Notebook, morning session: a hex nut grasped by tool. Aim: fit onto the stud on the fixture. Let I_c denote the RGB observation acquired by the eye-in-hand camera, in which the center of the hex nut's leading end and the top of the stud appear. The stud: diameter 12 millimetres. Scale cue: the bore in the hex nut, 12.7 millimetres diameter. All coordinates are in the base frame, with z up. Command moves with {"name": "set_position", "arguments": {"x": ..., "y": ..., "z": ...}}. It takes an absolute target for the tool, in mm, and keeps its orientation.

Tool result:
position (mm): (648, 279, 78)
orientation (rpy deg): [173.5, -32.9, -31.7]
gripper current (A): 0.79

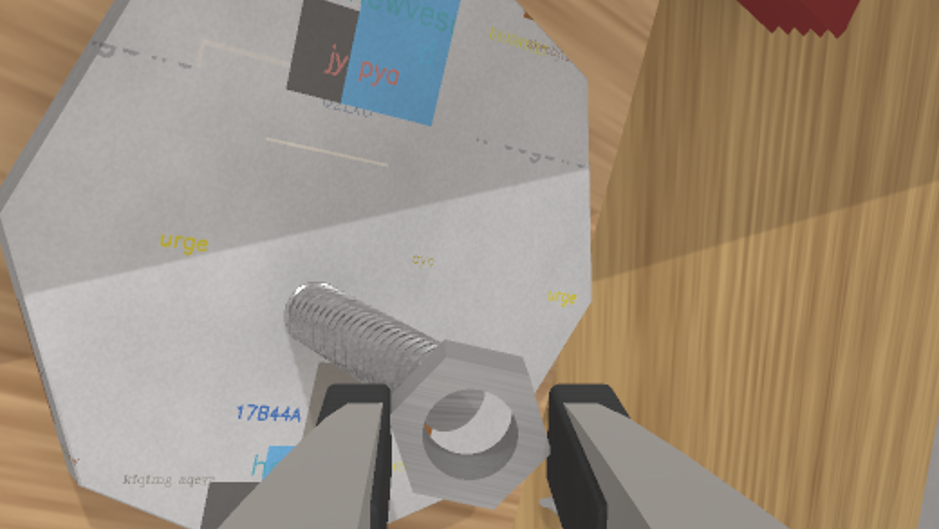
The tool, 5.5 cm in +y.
{"name": "set_position", "arguments": {"x": 648, "y": 334, "z": 78}}
